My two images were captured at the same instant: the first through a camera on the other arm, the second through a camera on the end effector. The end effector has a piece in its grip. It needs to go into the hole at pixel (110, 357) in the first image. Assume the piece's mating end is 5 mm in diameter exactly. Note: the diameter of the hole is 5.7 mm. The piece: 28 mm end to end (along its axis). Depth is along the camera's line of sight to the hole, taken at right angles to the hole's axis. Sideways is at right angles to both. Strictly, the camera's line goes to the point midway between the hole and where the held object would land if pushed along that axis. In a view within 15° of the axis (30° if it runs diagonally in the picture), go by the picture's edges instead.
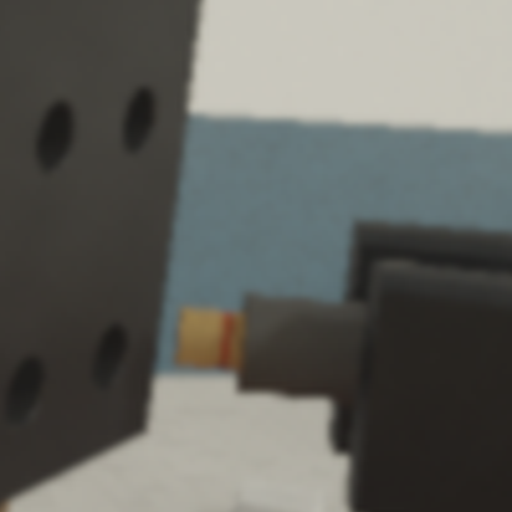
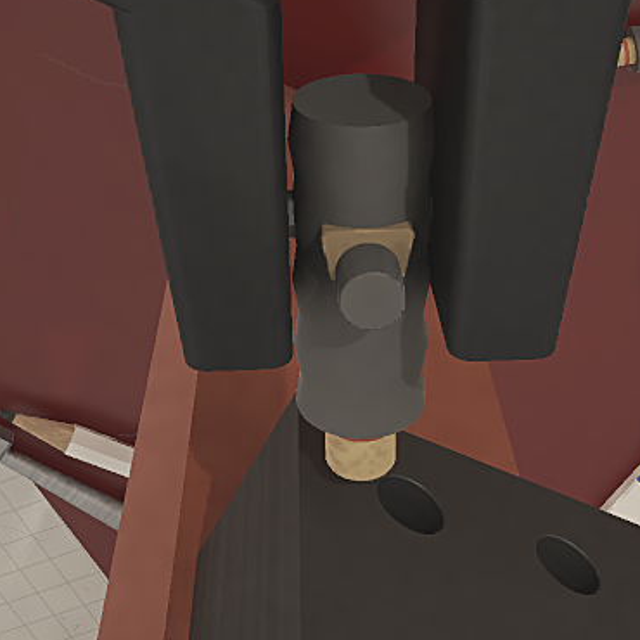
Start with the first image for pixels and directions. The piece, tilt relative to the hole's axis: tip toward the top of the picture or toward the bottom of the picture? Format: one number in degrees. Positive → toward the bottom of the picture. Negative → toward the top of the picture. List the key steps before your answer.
Tip at (178, 336)
10 mm back along its center line: (292, 347)
If it were straight, that would be at (283, 363)
The difference has a component of 18.8 px toward the top of the picture
At about 11.81 px/mm, that's 18.8 / 11.81 = 1.6 mm
Its back end leans asin(1.6 / 10) = 9° that way, so its tip points toward the bottom of the picture
=> +9
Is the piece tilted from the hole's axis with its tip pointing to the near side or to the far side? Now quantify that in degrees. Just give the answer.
26° to the near side
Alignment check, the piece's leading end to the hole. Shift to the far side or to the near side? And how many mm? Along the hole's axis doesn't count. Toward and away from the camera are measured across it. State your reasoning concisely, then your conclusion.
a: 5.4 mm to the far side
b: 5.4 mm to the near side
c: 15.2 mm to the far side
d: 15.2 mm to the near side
The first image: tip at (178, 336), hole at (110, 357)
The second image: tip at (360, 458), hole at (410, 503)
Let g be the gap along the axis, d the offset away from the first image's camera, and s the offset downward in the first image
s ≈ -3.2 mm
In the first image it looks 5.2 mm out along the axis: 0.9 g + 0.43 d = 5.2
In the second image it looks -4.7 mm across the axis (right is positive): -0.98 d - 0.18 s = -4.7
Solving: g = 3.2 mm, d = 5.4 mm
=> b
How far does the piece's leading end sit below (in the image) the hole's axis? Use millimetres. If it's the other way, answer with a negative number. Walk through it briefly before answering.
Tip at (178, 336), hole at (110, 357)
Gap along the axis ≈ 3.2 mm
Pushed straight in, it lands at (145, 327)
Its miss has a component of 37.4 px toward the top of the picture
Scale that way ≈ 11.76 px/mm
Offset = 37.4 / 11.76 = 3.2 mm
=> -3.2
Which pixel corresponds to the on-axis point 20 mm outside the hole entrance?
(328, 416)
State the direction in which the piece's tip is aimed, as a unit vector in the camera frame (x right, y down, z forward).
[-0.99, -0.10, -0.01]
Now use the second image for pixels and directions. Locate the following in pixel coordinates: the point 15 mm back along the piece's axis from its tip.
(361, 280)
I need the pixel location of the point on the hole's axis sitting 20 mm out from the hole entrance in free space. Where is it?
(554, 300)
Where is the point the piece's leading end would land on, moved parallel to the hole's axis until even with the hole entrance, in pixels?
(340, 489)
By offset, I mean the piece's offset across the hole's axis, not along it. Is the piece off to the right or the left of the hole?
It's off to the left.
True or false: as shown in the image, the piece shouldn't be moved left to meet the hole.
True
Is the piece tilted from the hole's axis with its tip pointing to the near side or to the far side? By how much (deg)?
14° to the far side
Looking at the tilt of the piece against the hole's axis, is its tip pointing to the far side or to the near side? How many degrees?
14° to the far side
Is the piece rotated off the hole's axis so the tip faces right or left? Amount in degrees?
24° right
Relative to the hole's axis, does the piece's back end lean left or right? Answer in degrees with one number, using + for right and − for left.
-24
